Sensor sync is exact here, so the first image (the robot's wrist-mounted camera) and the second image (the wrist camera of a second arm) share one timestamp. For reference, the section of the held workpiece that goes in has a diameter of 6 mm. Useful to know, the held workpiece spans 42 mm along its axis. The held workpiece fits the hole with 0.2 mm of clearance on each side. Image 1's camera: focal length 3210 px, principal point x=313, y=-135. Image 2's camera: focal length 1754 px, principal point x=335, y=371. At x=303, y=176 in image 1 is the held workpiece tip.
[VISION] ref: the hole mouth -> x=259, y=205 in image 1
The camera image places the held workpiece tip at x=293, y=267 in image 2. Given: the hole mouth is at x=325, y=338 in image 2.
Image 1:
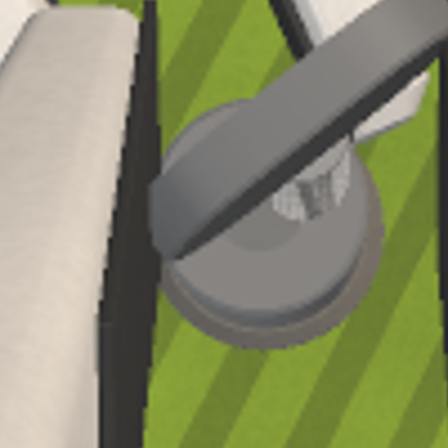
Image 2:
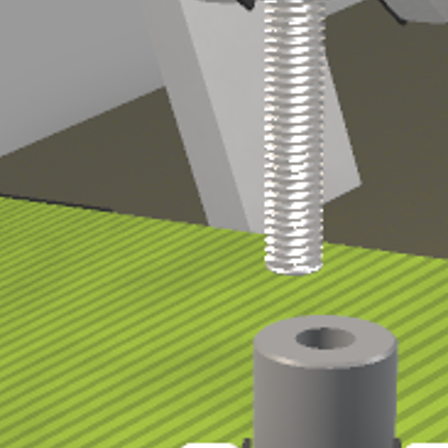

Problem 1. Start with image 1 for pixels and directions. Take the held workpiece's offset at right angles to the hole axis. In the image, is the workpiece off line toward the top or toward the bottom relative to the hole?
Toward the top
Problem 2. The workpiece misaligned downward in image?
No
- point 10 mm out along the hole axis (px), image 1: x=256, y=192
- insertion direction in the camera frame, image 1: [0.00, 0.19, 0.98]
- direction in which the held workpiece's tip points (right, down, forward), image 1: [0.00, 0.19, 0.98]
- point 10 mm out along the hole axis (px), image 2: x=326, y=245
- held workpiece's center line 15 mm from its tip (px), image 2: x=294, y=121
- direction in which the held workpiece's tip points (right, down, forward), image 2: [-0.01, 0.93, 0.37]
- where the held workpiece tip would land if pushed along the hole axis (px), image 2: x=293, y=337
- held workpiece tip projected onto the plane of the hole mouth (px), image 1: x=304, y=186
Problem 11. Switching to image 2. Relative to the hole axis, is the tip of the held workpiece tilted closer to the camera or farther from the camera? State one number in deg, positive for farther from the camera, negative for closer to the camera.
0
